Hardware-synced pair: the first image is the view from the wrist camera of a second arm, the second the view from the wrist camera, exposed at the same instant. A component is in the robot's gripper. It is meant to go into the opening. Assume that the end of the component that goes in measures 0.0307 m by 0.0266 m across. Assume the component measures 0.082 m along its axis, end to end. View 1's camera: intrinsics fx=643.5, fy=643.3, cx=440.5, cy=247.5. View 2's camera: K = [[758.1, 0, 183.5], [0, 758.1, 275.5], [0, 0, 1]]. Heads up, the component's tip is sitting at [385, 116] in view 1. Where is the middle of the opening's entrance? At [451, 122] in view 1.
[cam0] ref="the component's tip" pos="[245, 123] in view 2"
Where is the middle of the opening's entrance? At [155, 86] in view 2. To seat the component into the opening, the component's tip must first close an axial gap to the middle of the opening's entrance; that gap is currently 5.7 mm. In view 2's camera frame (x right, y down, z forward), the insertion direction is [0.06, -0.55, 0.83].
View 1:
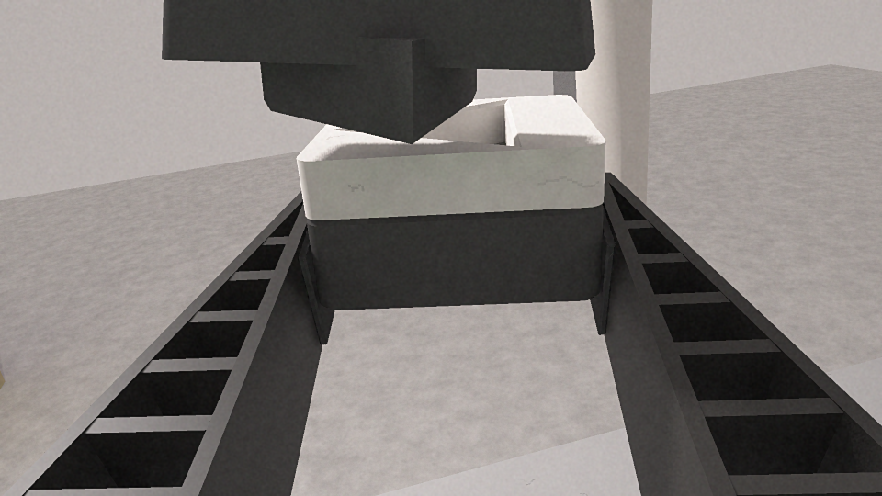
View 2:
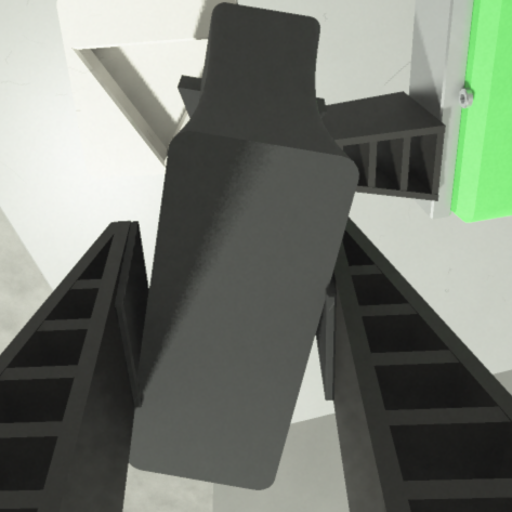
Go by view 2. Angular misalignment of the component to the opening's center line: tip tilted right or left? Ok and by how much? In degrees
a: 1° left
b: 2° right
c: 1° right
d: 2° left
b

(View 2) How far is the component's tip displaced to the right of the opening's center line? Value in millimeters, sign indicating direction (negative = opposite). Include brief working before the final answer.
Tip at [245, 123], opening at [155, 86]
Gap along the axis ≈ 5.7 mm
Pushed straight in, it lands at [245, 114]
Its miss has a component of 93.1 px right
Scale that way ≈ 4.44 px/mm
Offset = 93.1 / 4.44 = 21.0 mm
Answer: 21.0

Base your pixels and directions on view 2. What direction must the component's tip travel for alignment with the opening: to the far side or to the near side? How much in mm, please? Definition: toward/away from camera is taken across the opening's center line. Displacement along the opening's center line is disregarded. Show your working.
View 2: tip at [245, 123], opening at [155, 86]
View 1: tip at [385, 116], opening at [451, 122]
Let g be the gap along the axis, d the offset away from view 2's camera, and s the offset to the right in view 2
s ≈ 20.9 mm
In view 2 it looks 2.1 mm out along the axis: 0.35 g + 0.92 d - 0.16 s = 2.1
In view 1 it looks 1.4 mm out along the axis: 0.98 g + 0.05 d - 0.21 s = 1.4
Solving: g = 5.7 mm, d = 3.7 mm
Answer: 3.7 mm to the near side

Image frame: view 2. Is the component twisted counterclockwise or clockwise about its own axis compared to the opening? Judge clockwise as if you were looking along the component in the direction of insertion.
Clockwise

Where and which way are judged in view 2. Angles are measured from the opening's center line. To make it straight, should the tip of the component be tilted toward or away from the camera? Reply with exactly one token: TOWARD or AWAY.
TOWARD

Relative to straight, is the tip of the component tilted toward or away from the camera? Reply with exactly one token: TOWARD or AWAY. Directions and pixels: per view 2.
AWAY
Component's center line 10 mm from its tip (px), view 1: [382, 37]
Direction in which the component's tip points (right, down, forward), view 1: [0.00, 0.93, 0.37]
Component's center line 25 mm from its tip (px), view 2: [242, 166]
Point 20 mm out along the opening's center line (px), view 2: [145, 120]
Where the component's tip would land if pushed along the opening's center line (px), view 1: [389, 158]
